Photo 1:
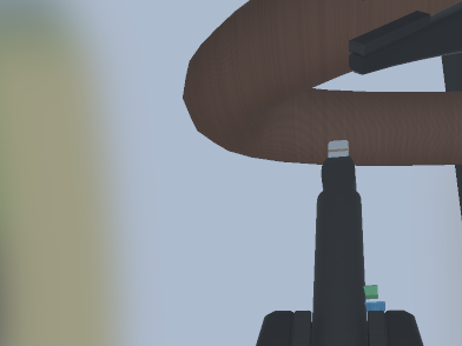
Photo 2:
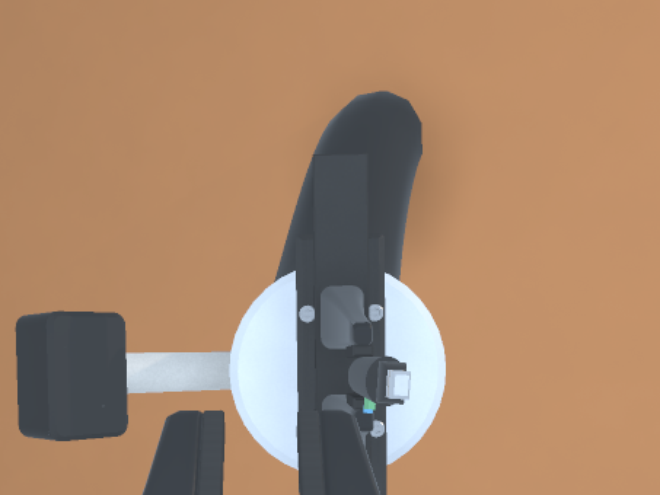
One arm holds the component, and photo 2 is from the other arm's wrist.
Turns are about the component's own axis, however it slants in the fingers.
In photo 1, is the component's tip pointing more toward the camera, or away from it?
Away
